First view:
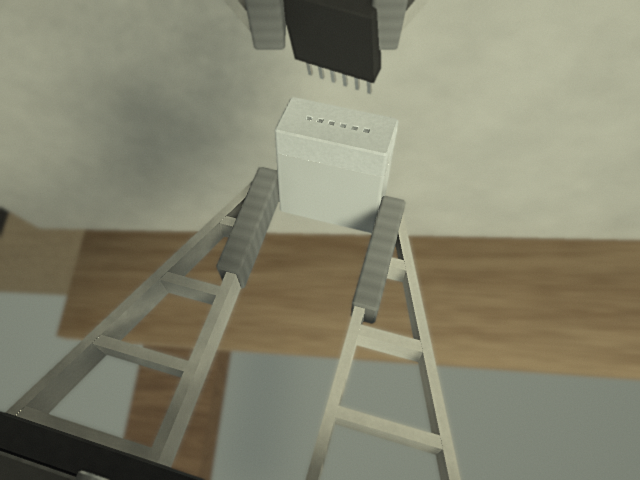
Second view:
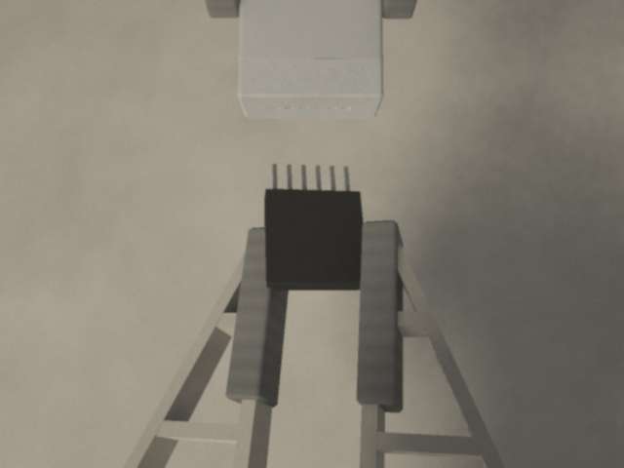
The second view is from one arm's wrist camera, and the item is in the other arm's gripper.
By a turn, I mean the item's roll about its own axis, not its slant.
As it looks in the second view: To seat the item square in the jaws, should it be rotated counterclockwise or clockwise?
counterclockwise
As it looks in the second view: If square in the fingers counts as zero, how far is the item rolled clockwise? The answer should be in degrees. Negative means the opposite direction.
24
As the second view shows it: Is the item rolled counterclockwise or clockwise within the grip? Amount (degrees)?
clockwise, 24°
